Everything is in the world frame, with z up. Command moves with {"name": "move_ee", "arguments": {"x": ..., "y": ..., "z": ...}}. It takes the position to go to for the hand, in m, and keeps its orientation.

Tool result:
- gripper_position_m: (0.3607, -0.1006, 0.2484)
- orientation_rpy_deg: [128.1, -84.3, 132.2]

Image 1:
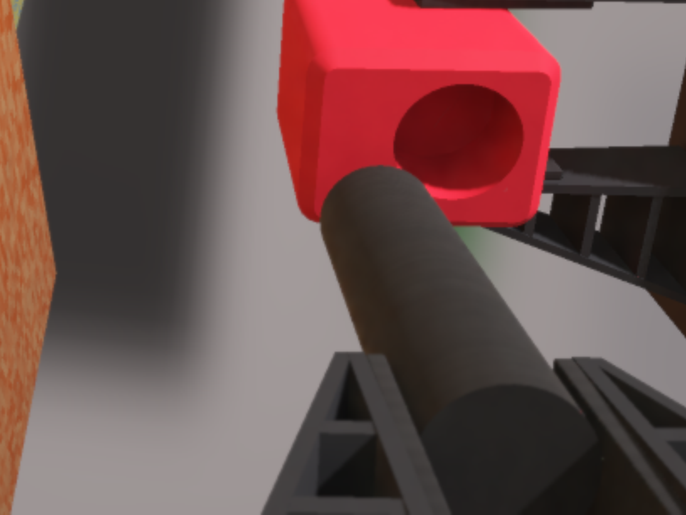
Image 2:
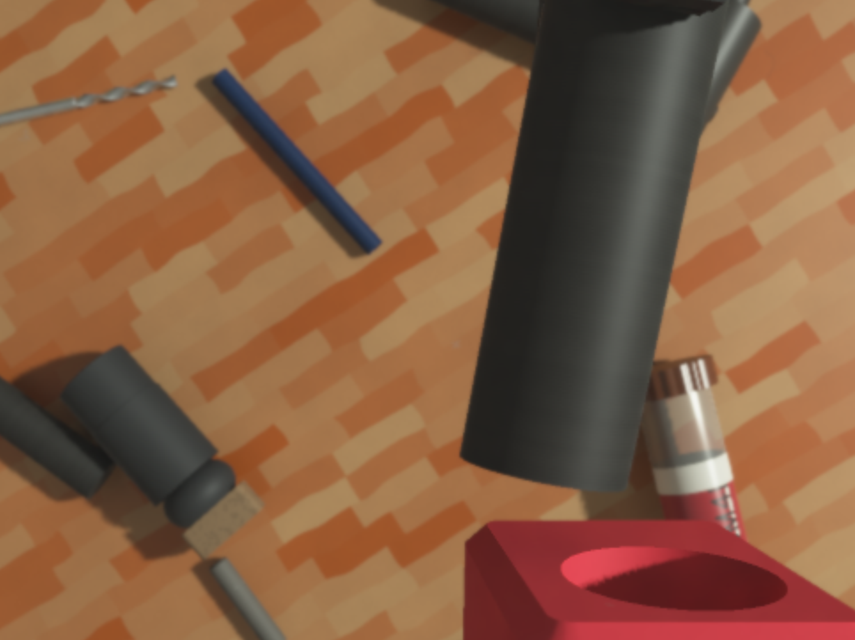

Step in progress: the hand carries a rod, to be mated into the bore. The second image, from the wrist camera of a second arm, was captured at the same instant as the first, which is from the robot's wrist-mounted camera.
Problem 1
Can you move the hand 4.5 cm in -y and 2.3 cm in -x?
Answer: {"name": "move_ee", "arguments": {"x": 0.3377, "y": -0.1456, "z": 0.2484}}
